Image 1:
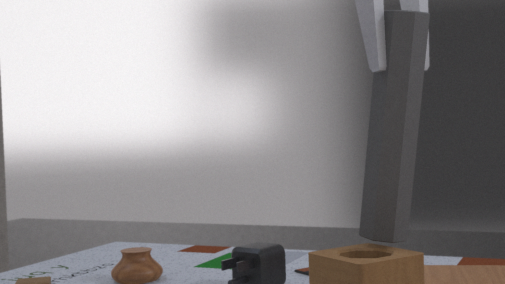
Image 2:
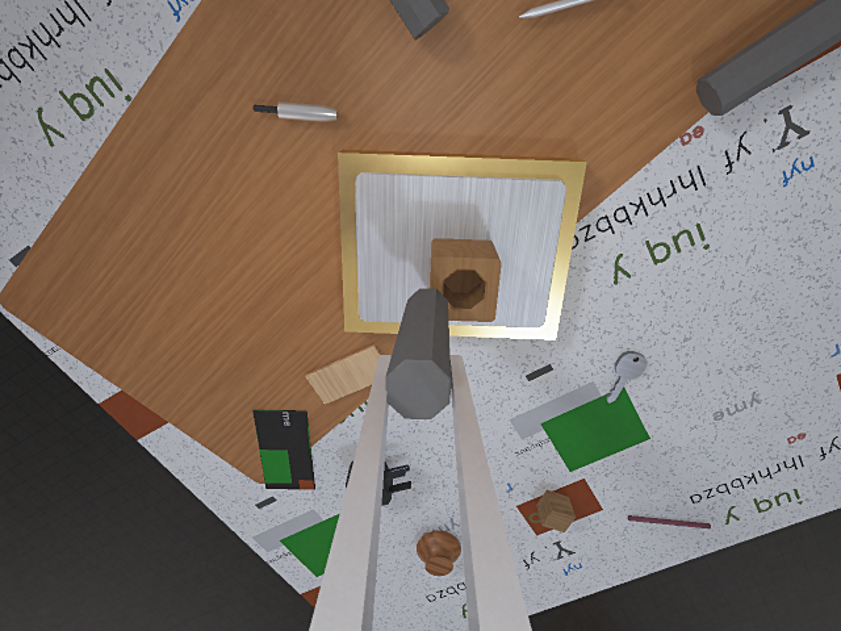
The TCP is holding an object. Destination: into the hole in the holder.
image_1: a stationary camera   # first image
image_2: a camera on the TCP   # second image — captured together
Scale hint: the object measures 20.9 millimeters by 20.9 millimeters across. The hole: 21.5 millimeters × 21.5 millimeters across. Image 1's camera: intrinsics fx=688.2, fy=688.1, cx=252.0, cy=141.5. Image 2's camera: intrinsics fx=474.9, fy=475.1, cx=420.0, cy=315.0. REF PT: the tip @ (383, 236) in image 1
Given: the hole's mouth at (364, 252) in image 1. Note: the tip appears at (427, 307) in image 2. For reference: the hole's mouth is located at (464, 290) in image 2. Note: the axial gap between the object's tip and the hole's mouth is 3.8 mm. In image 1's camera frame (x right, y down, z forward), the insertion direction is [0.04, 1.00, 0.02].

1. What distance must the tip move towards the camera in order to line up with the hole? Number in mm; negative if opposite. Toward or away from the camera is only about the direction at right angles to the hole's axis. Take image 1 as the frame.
19.0
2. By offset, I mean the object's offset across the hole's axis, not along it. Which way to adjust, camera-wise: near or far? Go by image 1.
Near.
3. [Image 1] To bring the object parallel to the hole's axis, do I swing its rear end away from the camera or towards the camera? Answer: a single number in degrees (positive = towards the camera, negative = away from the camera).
-5
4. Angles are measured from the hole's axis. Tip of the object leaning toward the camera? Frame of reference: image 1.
No
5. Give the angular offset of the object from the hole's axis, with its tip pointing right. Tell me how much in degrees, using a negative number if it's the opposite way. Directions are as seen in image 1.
-7
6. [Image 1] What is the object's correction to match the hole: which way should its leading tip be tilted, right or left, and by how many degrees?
Right, 7 degrees
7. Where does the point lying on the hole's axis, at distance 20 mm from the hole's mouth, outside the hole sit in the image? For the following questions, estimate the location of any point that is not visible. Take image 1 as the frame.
(363, 205)
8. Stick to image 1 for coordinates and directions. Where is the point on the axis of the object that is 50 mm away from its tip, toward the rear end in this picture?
(393, 124)
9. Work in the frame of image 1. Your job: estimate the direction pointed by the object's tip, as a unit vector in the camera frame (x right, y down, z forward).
[-0.07, 0.99, 0.12]
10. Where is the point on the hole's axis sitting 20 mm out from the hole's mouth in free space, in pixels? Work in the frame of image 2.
(466, 306)
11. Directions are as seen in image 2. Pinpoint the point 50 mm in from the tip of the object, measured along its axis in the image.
(423, 340)
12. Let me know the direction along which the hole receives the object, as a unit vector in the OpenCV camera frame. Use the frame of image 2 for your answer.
[0.02, -0.42, 0.91]
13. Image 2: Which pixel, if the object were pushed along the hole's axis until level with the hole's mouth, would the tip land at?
(427, 304)
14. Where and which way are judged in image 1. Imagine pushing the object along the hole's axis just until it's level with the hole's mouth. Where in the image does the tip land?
(383, 244)
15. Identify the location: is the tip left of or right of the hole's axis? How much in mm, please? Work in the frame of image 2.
left, 19.5 mm
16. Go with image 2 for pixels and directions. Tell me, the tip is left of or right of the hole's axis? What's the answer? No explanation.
left
